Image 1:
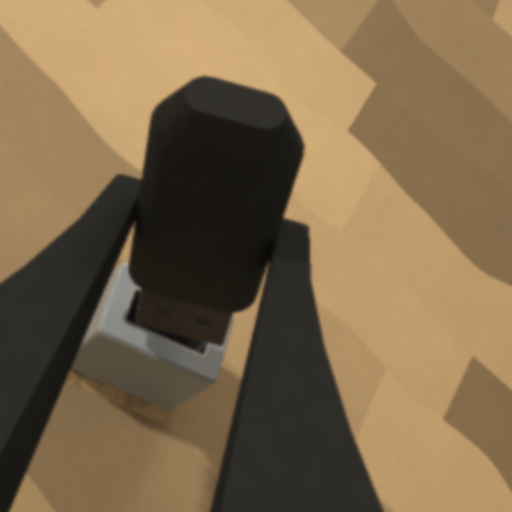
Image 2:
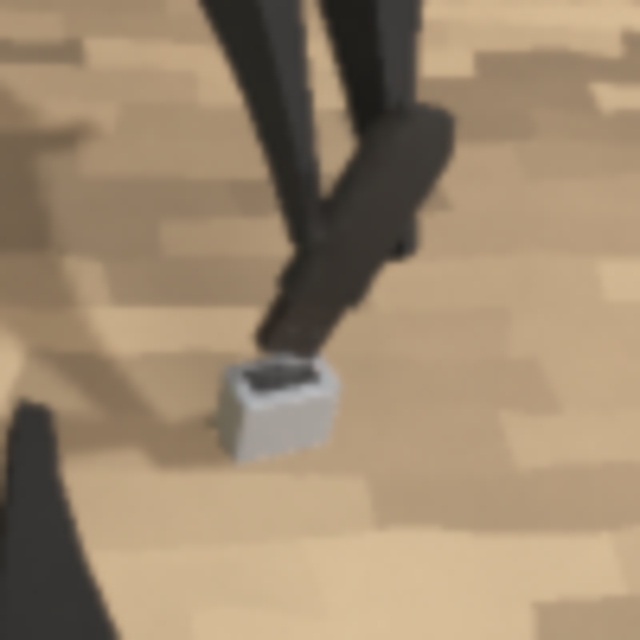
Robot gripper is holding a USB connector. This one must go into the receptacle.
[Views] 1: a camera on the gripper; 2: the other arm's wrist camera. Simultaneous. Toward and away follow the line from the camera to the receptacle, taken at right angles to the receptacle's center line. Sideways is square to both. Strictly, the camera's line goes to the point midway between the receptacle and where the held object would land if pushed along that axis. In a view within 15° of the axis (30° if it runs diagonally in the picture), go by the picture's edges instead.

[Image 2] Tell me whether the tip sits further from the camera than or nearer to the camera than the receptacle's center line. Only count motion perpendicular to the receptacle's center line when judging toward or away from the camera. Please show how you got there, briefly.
Image 2: tip at (283, 348), receptacle at (282, 377)
Image 1: tip at (183, 320), receptacle at (169, 322)
Let g be the gap along the axis, d the offset away from image 2's camera, and s the offset to the right in image 2
s ≈ -0.9 mm
In image 2 it looks 4.8 mm out along the axis: 0.71 g + 0.7 d = 4.8
In image 1 it looks 1.5 mm out along the axis: 0.52 g - 0.86 d - 0.02 s = 1.5
Solving: g = 5.3 mm, d = 1.5 mm
=> Further
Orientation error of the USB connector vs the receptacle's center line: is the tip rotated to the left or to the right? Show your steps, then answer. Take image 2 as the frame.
Tip at (283, 348)
50 mm back along its center line: (429, 111)
If it were straight, that would be at (330, 108)
The difference has a component of 99.1 px to the right
At about 6.52 px/mm, that's 99.1 / 6.52 = 15.2 mm
Its rear end leans asin(15.2 / 50) = 18° that way, so its tip points to the left
=> Left
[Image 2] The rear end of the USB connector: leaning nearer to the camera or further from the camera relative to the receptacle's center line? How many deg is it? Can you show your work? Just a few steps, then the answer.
If it were straight, the USB connector would be seen about 47° from end-on
It's seen about 59° from end-on
Its rear end leans 59 - 47 = 12° further from the camera, so its tip points nearer to the camera
=> 12 degrees further
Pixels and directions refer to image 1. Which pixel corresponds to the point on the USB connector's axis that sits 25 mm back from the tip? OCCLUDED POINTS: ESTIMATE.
(206, 226)
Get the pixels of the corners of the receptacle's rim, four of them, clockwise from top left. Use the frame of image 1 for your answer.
(135, 288), (212, 324), (203, 355), (124, 320)
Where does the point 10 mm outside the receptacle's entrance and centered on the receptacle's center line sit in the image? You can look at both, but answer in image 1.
(202, 298)
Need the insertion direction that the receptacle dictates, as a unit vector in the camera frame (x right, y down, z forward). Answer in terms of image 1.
[-0.55, 0.50, 0.67]
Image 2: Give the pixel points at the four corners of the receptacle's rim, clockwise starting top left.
(244, 374), (308, 360), (320, 379), (255, 393)
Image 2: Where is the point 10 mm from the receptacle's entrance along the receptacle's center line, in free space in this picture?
(291, 335)
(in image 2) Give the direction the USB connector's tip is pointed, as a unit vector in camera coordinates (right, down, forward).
[-0.39, 0.80, 0.46]
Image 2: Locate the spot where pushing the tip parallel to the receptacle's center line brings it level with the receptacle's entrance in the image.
(278, 370)
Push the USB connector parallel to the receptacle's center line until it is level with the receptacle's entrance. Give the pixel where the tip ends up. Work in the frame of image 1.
(166, 333)
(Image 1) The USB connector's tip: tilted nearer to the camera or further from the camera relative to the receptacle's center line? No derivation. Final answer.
Further
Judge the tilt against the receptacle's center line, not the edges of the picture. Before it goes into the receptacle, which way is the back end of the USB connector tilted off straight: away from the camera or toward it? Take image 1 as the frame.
The back end is tilted 12° toward the camera.
